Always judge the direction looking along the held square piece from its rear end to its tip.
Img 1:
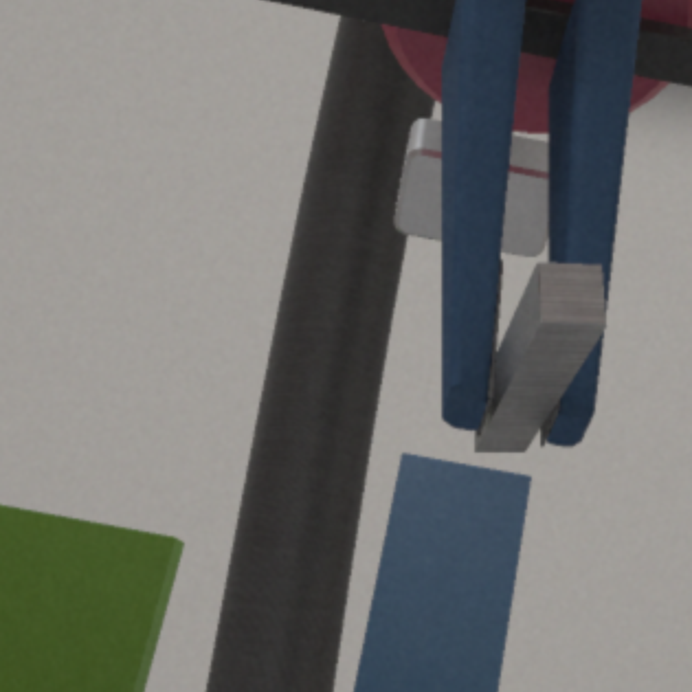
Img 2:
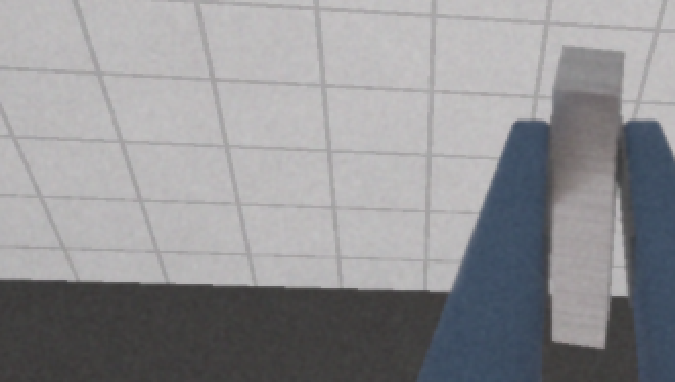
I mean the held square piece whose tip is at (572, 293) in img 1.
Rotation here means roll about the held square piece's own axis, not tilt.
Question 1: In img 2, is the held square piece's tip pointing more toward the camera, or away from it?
away
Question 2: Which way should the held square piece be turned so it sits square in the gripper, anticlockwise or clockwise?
anticlockwise
